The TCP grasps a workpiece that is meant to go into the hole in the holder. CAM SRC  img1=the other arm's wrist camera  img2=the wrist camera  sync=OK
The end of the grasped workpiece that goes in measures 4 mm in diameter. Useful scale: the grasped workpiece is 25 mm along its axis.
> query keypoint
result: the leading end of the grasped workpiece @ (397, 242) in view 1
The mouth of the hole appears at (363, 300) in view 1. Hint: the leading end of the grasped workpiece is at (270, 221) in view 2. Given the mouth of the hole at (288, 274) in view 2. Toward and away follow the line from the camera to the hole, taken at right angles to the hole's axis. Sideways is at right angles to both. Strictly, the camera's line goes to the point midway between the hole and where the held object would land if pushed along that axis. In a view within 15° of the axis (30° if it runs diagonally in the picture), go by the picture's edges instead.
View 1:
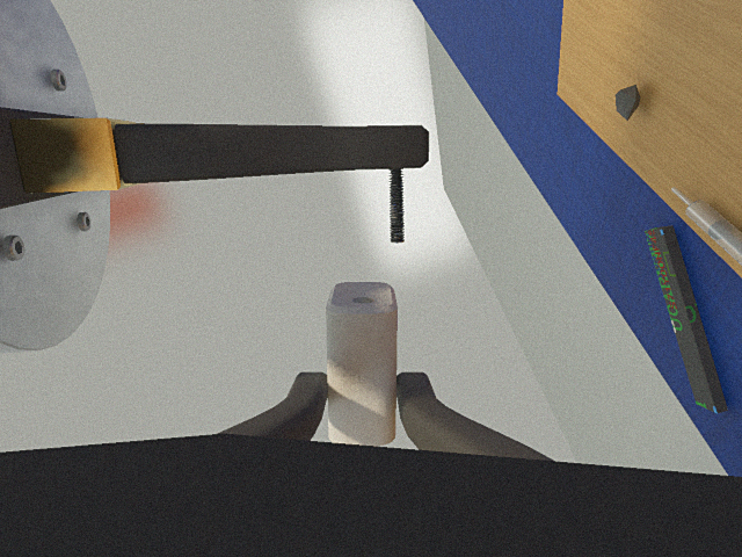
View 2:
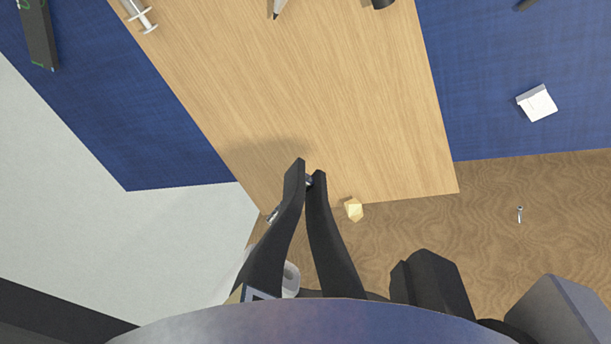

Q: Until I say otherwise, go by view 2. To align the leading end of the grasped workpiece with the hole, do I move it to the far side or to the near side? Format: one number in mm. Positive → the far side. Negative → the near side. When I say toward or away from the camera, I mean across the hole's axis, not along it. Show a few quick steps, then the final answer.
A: View 2: tip at (270, 221), hole at (288, 274)
View 1: tip at (397, 242), hole at (363, 300)
Let g be the gap along the axis, d the offset away from view 2's camera, and s the offset to the right in view 2
s ≈ -18.3 mm
In view 2 it looks 9.2 mm out along the axis: 0.77 g + 0.64 d + 0.05 s = 9.2
In view 1 it looks 8.7 mm across the axis (right is positive): 0.95 d - 0.31 s = 8.7
Solving: g = 10.5 mm, d = 3.2 mm
So: -3.2
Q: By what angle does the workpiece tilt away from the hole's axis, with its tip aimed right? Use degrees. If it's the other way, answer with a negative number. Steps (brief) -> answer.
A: Tip at (270, 221)
20 mm back along its center line: (299, 187)
If it were straight, that would be at (298, 185)
The difference has a component of 2.4 px right
At about 2.78 px/mm, that's 2.4 / 2.78 = 0.9 mm
Its tail end leans asin(0.9 / 20) = 3° that way, so its tip points left
So: -3
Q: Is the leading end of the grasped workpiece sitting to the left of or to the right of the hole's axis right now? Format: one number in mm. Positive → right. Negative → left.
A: -18.3
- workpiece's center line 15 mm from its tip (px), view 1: (396, 181)
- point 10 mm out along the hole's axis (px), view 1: (363, 256)
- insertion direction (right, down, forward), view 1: [0.00, 0.97, 0.24]
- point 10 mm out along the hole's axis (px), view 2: (302, 258)
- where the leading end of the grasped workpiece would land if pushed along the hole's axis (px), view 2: (256, 238)
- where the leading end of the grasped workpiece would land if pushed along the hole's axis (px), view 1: (396, 282)
